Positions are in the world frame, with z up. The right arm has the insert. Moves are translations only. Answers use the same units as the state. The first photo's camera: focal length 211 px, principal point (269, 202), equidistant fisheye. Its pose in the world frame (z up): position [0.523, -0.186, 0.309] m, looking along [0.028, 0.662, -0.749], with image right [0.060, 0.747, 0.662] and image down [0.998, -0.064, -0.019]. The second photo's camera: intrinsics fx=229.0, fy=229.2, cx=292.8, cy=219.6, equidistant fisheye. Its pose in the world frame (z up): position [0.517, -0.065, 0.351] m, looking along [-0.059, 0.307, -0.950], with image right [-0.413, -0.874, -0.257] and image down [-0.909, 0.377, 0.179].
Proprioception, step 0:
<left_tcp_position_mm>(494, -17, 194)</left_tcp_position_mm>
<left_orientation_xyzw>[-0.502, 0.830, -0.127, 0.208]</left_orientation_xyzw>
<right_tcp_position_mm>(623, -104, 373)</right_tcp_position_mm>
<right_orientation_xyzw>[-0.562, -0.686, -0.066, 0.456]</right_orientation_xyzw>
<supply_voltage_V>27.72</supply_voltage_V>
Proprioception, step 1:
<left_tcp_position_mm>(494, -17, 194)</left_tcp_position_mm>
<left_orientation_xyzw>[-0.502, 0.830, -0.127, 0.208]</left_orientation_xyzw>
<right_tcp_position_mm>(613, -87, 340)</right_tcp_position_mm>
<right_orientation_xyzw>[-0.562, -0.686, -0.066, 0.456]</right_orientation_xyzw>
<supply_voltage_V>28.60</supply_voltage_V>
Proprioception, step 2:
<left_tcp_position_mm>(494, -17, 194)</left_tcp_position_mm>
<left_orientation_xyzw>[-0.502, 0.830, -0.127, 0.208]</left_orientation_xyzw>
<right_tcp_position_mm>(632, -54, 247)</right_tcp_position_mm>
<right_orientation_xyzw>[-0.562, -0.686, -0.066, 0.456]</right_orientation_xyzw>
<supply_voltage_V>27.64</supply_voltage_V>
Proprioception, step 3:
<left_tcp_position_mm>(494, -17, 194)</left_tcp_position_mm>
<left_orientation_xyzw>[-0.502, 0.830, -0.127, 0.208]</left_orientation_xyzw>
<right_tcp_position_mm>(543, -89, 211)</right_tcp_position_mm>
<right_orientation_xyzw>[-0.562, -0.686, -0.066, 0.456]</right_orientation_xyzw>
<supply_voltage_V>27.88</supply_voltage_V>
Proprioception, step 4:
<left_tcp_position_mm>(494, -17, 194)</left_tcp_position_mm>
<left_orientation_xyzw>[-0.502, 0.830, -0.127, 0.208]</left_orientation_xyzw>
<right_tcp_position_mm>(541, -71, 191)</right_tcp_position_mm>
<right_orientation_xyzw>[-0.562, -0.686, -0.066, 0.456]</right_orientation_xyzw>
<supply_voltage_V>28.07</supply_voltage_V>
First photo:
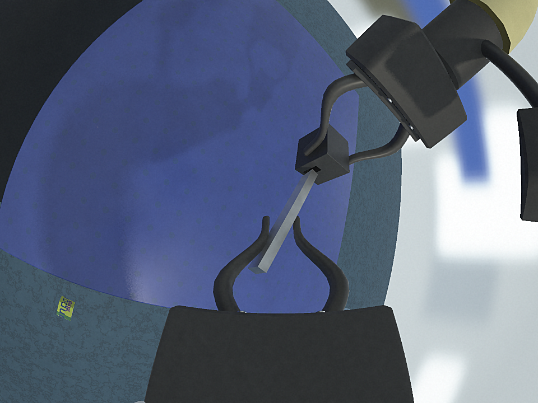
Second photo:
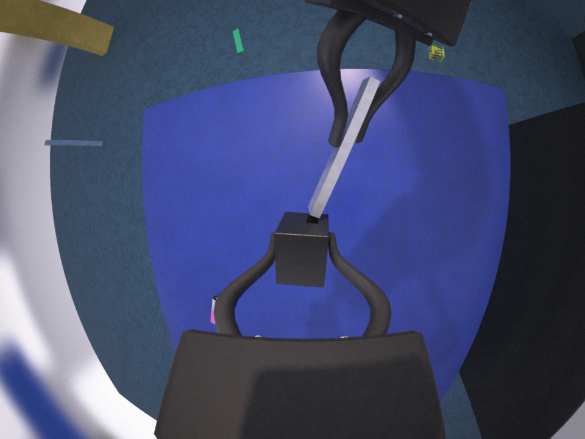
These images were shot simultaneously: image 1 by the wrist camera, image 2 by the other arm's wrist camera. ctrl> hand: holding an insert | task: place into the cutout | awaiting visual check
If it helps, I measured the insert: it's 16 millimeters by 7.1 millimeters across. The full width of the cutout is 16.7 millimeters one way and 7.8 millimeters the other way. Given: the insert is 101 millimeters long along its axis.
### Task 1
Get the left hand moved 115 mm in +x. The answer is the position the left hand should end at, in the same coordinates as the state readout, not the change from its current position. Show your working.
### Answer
Now at (494, -17, 194)
Move by (115, 0, 0)
x: 494 + 115 = 609
y: -17 + 0 = -17
z: 194 + 0 = 194
Final answer: (609, -17, 194)
